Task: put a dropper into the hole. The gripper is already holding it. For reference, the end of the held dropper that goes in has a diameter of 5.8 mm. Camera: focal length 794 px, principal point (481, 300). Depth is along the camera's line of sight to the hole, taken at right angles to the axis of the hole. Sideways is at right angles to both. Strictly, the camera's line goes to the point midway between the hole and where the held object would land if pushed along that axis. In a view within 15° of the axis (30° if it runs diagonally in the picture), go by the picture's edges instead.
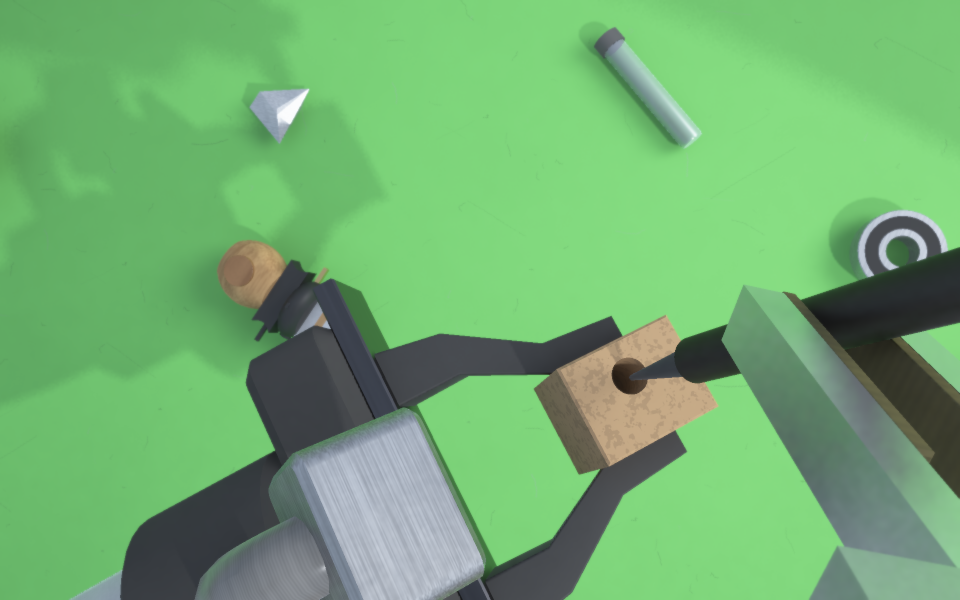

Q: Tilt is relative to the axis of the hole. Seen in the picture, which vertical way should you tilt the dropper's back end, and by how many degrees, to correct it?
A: Up, 7°
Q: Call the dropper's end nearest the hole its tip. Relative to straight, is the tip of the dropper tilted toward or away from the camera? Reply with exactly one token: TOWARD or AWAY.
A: TOWARD
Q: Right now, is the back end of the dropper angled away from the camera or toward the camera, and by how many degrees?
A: Away from the camera, 8 degrees
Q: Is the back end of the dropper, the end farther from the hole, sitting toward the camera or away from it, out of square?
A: Away from it
